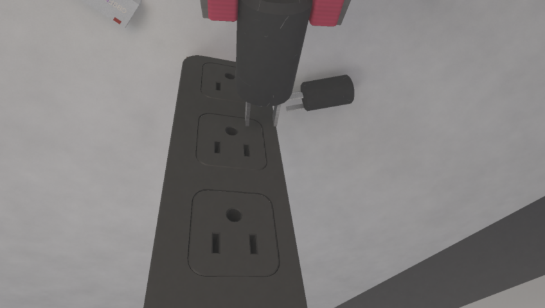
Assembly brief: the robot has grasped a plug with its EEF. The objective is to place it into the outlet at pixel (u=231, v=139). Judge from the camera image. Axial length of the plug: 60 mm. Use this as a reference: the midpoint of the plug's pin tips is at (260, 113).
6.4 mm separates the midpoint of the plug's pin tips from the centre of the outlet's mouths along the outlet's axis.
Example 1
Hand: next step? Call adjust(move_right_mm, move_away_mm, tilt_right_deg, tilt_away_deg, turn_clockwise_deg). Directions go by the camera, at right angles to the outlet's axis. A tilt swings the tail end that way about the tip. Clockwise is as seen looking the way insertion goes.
adjust(-8.8, -16.2, 8, 11, 0)

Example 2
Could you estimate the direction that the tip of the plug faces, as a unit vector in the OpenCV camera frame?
[-0.10, 0.57, 0.81]

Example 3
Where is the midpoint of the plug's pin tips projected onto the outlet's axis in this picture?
(234, 129)

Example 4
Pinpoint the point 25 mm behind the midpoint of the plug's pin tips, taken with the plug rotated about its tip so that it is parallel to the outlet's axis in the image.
(275, 67)

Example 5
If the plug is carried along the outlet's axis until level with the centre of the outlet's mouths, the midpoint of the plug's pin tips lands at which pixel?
(256, 123)
